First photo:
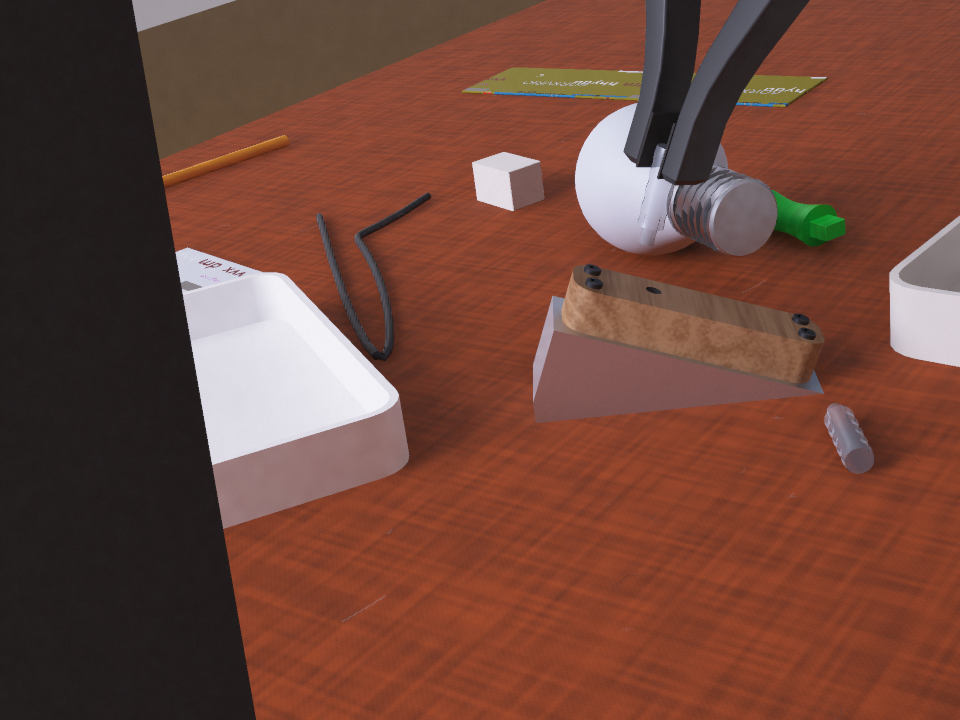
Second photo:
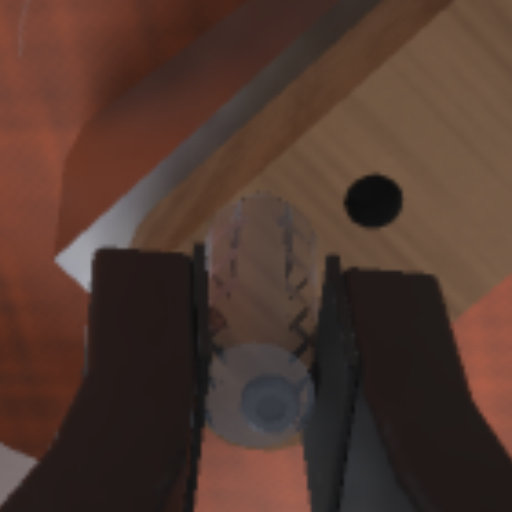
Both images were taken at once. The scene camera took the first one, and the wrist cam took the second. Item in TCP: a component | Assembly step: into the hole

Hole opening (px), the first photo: (653, 290)
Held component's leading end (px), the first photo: (645, 243)
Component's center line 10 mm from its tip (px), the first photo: (654, 209)
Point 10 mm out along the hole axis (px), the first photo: (664, 257)
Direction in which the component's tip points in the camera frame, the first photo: [-0.20, 0.91, 0.38]
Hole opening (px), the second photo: (373, 201)
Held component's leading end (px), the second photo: (262, 218)
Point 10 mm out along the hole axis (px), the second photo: (386, 254)
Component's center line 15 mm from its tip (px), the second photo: (259, 306)
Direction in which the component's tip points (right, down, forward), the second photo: [0.05, -0.43, 0.90]
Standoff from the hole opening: 10.0 mm
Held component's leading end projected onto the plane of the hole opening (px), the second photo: (256, 167)
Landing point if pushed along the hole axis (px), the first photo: (635, 275)
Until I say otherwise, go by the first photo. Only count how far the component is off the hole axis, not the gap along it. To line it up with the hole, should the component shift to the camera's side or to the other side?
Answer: the camera's side
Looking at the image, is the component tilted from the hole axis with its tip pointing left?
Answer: No
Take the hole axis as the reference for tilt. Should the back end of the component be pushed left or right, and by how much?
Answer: Right, 3°
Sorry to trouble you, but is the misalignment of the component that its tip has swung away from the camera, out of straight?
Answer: No
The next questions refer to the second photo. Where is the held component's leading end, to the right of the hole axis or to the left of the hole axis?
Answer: Left
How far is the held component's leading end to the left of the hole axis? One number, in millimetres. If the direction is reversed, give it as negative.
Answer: 8.4
